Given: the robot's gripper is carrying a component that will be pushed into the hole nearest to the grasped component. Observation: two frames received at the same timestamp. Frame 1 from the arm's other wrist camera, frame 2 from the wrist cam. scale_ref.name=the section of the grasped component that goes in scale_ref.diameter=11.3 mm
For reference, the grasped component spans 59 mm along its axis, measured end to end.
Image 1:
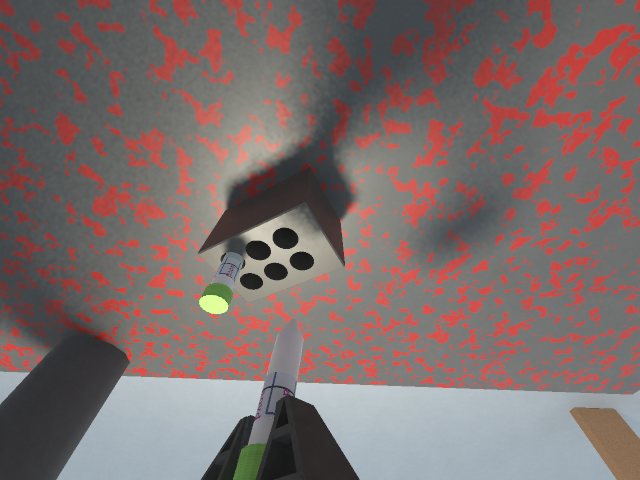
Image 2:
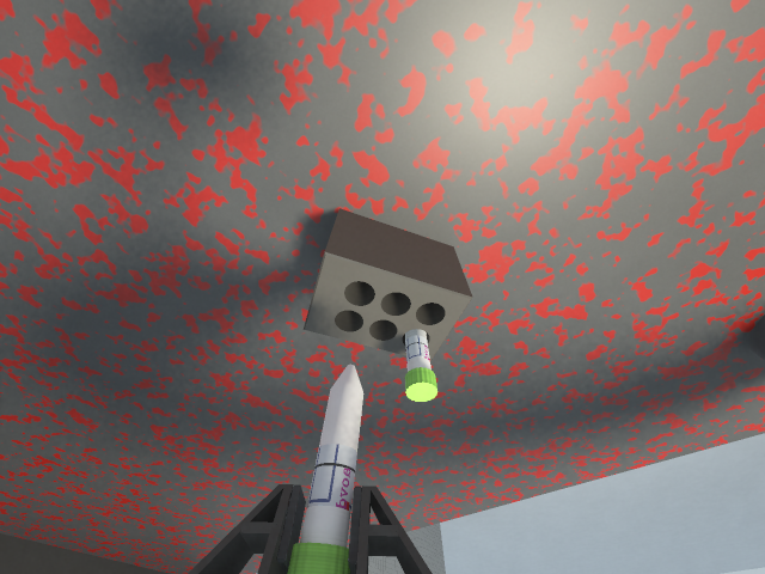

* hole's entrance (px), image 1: (301, 261)
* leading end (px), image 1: (293, 320)
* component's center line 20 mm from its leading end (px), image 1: (285, 360)
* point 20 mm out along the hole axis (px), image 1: (299, 285)
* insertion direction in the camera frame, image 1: [0.01, -0.58, 0.82]
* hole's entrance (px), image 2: (359, 293)
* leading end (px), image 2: (351, 366)
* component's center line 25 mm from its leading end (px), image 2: (339, 438)
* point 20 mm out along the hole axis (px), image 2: (356, 322)
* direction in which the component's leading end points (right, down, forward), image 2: [0.06, -0.67, 0.74]
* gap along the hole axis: 42.9 mm
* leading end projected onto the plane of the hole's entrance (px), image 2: (359, 295)
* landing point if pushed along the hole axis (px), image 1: (300, 260)
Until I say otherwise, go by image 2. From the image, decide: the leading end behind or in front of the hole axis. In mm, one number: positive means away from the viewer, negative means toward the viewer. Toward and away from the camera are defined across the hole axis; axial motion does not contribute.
0.9
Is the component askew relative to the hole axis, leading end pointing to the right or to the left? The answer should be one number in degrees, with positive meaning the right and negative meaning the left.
2
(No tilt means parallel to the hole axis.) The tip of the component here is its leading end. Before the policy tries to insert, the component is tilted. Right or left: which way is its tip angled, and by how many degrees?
Right, 2 degrees
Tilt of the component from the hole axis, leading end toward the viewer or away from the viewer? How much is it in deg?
7° toward
